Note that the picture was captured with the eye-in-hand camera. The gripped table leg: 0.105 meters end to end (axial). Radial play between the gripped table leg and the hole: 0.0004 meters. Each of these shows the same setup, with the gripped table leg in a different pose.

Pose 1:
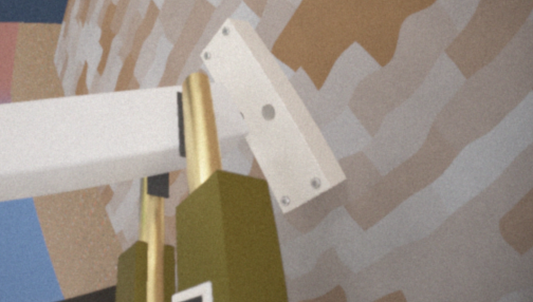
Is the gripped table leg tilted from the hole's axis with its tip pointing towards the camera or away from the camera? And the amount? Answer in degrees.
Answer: towards, 3°
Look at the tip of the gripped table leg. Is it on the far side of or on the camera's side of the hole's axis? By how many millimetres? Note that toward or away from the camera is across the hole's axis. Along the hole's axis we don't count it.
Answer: camera's side, 0.8 mm

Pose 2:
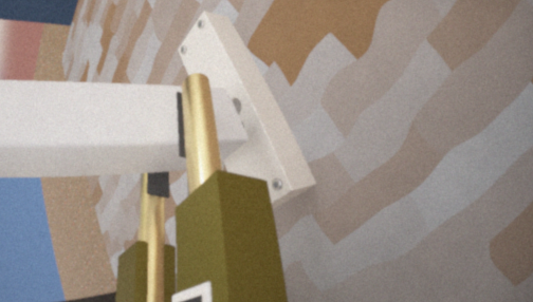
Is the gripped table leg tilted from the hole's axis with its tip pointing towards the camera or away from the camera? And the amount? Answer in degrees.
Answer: 0°
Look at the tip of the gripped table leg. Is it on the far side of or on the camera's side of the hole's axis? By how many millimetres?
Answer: camera's side, 7.1 mm

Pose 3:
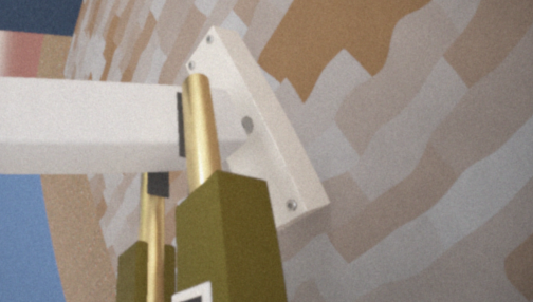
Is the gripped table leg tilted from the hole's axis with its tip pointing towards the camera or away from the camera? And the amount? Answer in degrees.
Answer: 0°
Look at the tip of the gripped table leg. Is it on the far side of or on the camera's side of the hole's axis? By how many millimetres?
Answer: camera's side, 1.1 mm

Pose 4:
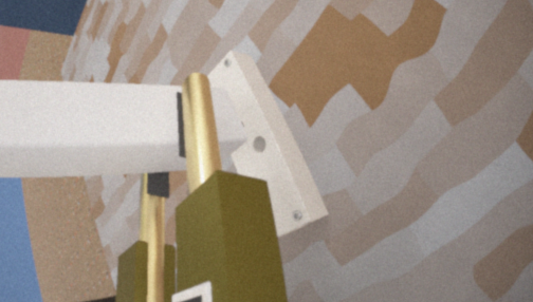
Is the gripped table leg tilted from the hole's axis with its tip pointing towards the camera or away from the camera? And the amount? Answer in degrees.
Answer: towards, 3°
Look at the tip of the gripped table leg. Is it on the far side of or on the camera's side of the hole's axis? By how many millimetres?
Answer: camera's side, 9.7 mm

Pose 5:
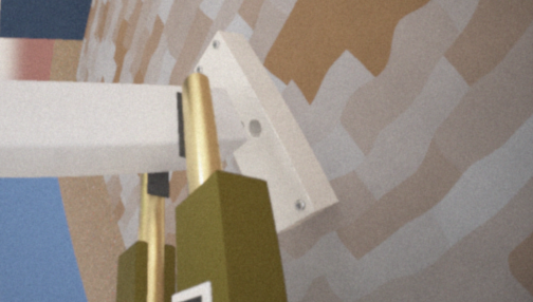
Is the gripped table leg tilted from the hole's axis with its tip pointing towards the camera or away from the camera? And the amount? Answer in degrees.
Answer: away, 3°
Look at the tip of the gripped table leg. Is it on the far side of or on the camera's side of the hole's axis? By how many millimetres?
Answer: camera's side, 1.5 mm
